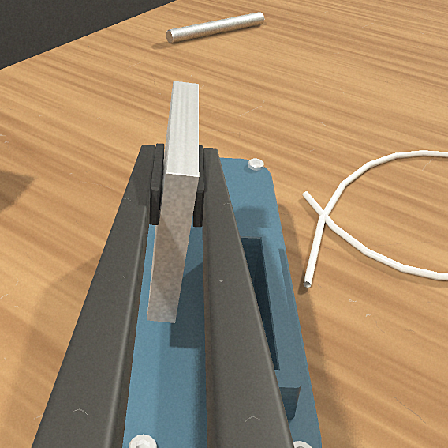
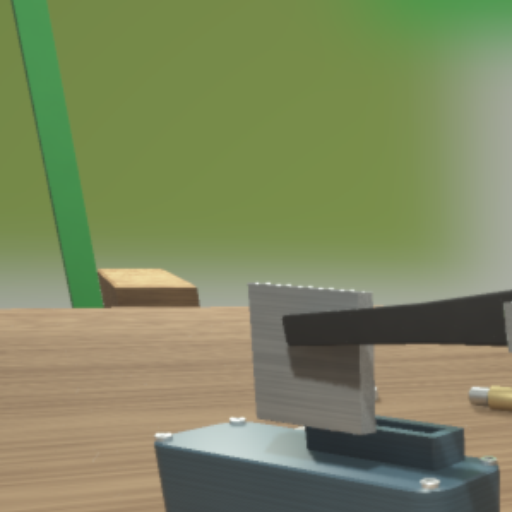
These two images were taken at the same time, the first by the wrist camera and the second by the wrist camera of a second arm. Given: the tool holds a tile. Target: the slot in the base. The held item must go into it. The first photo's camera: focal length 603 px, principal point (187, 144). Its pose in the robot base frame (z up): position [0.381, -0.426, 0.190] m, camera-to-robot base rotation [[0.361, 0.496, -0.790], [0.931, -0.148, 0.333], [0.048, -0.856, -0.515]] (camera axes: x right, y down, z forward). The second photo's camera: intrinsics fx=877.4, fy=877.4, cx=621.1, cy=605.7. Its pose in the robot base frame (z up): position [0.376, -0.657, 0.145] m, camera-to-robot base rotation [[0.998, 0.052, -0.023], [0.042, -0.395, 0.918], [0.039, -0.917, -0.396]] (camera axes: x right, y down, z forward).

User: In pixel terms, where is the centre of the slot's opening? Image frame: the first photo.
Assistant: (250, 294)
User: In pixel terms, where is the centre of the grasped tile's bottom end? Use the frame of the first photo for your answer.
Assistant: (165, 260)
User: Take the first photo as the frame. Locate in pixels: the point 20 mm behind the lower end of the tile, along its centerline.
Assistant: (173, 198)
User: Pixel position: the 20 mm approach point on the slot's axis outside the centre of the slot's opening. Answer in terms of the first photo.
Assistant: (259, 231)
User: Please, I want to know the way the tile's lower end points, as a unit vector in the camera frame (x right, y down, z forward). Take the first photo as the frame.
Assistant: [-0.12, 0.85, 0.51]
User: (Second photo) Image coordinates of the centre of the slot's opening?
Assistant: (383, 422)
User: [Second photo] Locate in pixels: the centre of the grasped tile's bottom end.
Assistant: (315, 425)
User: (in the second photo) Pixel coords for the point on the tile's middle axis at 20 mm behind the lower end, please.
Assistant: (312, 360)
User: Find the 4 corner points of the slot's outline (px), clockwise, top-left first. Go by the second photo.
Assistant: (322, 417), (339, 413), (446, 428), (430, 433)
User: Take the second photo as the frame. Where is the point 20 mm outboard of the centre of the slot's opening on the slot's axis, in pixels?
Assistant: (379, 361)
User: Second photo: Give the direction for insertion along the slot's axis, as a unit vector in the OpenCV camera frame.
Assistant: [-0.04, 0.92, 0.40]
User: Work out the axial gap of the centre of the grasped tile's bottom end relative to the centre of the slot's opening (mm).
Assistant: 2
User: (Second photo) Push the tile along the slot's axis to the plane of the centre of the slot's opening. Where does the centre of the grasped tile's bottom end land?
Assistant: (315, 431)
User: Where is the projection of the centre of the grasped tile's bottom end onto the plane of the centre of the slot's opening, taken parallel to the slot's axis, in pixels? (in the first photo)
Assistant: (164, 265)
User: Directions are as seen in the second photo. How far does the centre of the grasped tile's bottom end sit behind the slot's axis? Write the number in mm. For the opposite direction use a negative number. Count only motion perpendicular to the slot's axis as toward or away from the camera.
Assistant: -11
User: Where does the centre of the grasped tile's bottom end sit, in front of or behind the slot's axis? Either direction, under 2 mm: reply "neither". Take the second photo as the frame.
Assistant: In front
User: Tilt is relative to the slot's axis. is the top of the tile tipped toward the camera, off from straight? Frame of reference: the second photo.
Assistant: no
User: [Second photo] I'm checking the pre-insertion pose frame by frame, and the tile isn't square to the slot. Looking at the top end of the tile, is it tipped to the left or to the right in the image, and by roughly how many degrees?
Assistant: To the right, about 3°
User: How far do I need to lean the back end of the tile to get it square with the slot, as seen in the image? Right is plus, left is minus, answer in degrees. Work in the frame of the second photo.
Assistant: -3°
